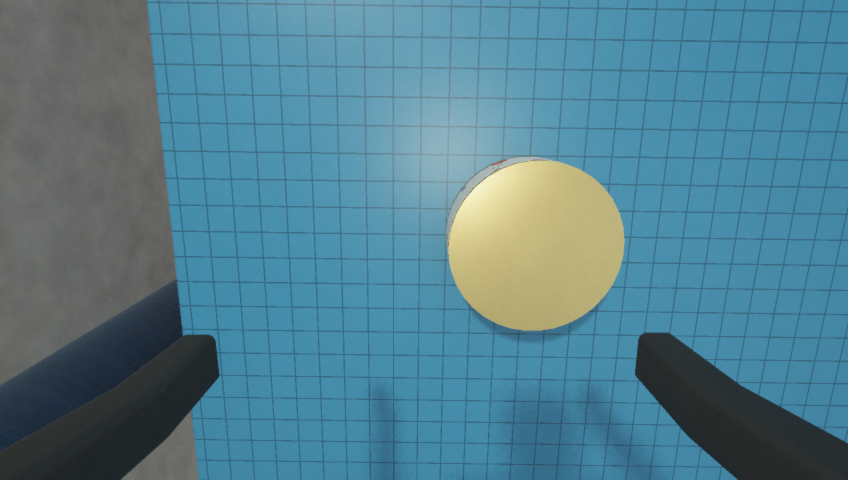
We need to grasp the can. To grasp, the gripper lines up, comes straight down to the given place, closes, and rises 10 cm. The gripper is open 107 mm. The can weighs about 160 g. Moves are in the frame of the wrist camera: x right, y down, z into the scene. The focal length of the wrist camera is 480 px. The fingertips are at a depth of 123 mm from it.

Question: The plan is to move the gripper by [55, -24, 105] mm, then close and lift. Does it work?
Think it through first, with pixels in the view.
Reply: Open fingertips: [428, 253] and [653, 252]
Their height above the table: 40 mm
Way in: clear.
Between the pads: nothing. They close 5 mm short of it.
Answer: No
